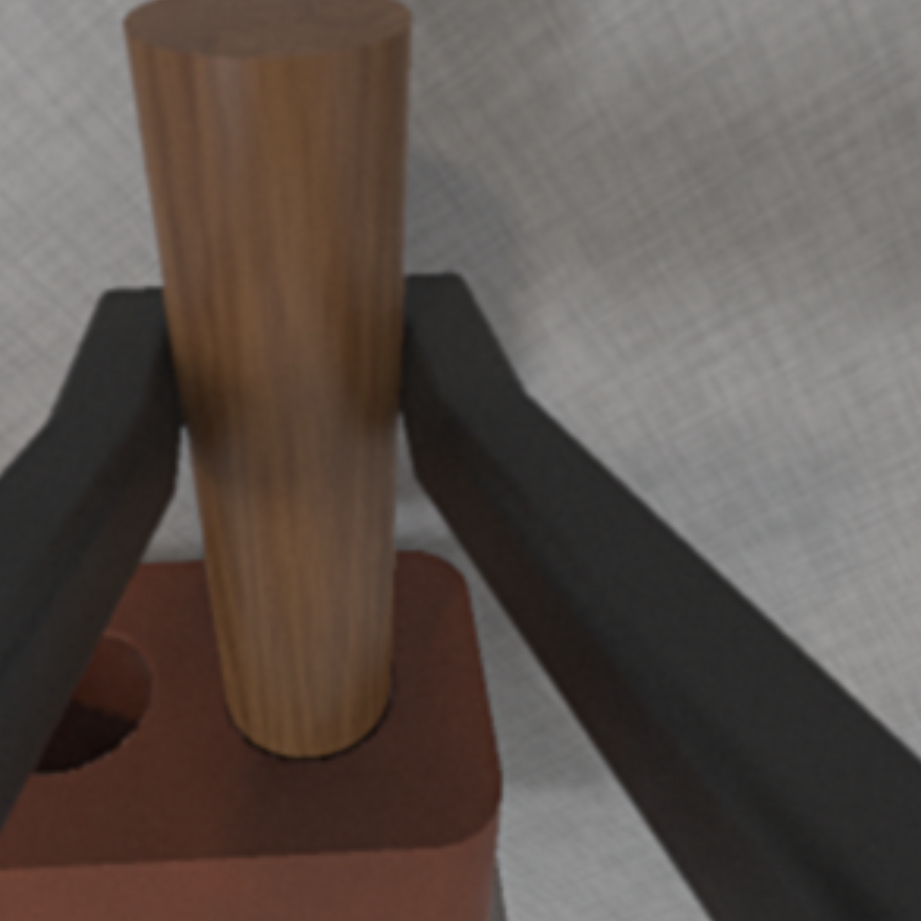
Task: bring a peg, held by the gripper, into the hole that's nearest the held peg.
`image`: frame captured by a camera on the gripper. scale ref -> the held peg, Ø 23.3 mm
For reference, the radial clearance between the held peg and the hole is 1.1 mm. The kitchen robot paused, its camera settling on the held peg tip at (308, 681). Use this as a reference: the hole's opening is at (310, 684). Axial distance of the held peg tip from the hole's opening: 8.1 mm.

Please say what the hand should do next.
Tilt the peg's back end 3 degrees away from the camera, pivoting on its tip. Shift the peg 5.9 mm away from the camera. Then guide it straight in.
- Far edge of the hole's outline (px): (303, 621)
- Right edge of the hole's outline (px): (391, 673)
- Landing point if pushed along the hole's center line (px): (311, 716)
